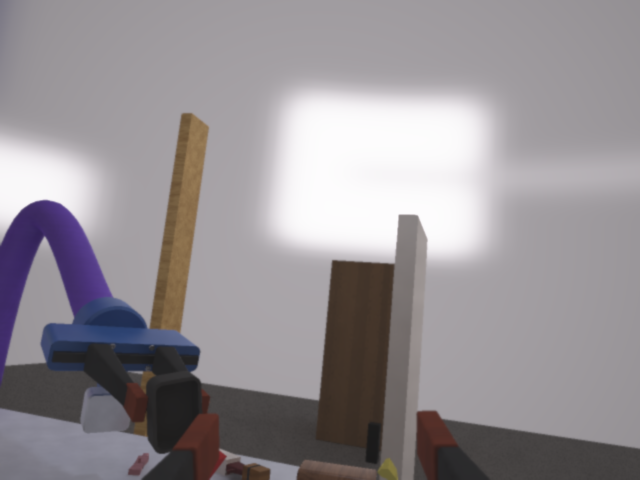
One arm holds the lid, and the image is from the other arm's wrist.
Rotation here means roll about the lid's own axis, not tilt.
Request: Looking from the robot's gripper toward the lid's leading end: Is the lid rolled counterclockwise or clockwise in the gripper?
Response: Clockwise
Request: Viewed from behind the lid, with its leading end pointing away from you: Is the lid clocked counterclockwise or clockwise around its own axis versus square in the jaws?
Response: Clockwise
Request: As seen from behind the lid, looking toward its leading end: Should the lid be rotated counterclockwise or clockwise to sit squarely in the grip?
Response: Counterclockwise
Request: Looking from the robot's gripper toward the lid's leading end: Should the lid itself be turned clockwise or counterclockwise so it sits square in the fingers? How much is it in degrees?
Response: 11 degrees counterclockwise
